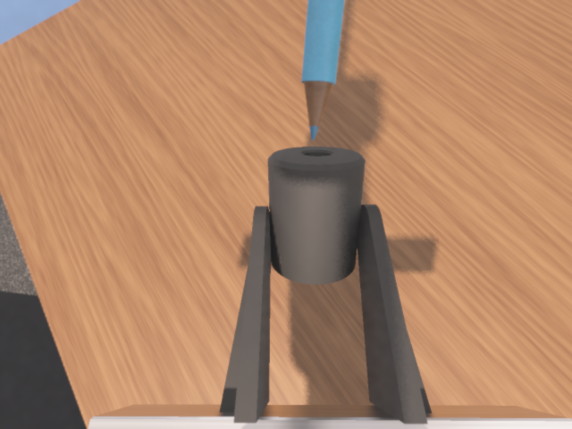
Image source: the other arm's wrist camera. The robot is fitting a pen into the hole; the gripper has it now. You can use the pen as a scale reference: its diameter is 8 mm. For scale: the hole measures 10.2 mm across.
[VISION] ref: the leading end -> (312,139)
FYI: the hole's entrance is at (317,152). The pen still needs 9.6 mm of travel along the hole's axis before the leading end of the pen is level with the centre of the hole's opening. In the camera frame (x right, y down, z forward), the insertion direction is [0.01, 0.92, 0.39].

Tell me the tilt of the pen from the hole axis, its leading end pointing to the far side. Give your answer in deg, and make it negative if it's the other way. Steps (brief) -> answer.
If it were straight, the pen would be seen about 81° from end-on
It's seen about 88° from end-on
Its back end leans 88 - 81 = 7° to the far side, so its leading end points to the near side
Final answer: -7

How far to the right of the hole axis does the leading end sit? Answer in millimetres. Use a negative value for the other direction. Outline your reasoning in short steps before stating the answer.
Leading end at (312,139), hole at (317,152)
Gap along the axis ≈ 9.6 mm
Pushed straight in, it lands at (311,177)
Its miss has a component of 4.4 px left
Scale that way ≈ 3.27 px/mm
Offset = 4.4 / 3.27 = 1.3 mm
Final answer: -1.3

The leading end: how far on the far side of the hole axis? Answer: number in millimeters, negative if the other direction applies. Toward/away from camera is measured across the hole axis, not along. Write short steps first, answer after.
Leading end at (312,139), hole at (317,152)
Gap along the axis ≈ 9.6 mm
Pushed straight in, it lands at (311,177)
Its miss has a component of 24.1 px to the near side
Scale that way ≈ 0.75 px/mm
Offset = 24.1 / 0.75 = 32.1 mm
Final answer: -32.1

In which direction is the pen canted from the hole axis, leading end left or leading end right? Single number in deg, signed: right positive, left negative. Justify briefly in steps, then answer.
Leading end at (312,139)
20 mm back along its center line: (321,49)
If it were straight, that would be at (315,47)
The difference has a component of 6.2 px right
At about 4.49 px/mm, that's 6.2 / 4.49 = 1.4 mm
Its back end leans asin(1.4 / 20) = 4° that way, so its leading end points left
Final answer: -4

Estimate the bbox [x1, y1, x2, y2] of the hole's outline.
[303, 150, 331, 155]

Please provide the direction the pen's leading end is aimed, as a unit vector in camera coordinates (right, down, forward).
[-0.07, 0.96, 0.28]
